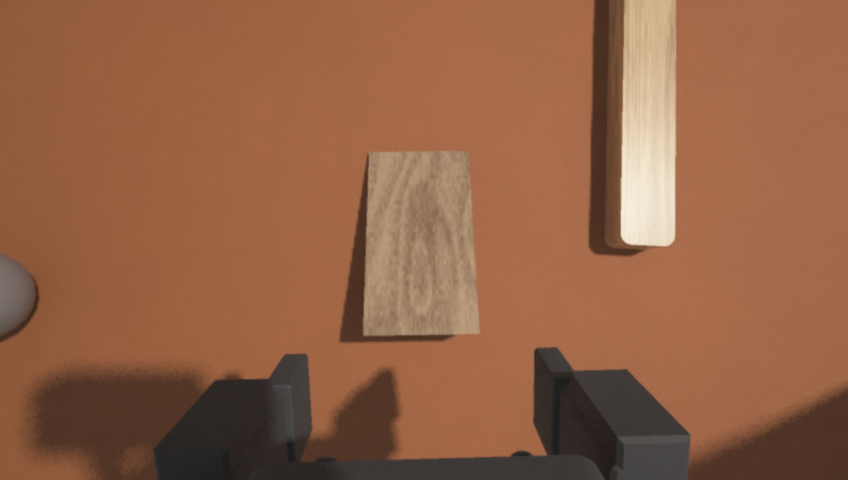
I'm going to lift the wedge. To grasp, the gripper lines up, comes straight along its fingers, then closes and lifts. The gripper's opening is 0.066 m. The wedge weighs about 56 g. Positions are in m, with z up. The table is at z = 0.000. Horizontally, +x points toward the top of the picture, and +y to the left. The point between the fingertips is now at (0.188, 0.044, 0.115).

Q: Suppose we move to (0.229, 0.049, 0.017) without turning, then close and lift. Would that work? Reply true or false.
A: true

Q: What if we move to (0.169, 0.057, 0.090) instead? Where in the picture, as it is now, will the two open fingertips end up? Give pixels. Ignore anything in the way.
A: (284, 435) and (479, 430)

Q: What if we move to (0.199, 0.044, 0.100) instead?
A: (319, 348) and (521, 343)
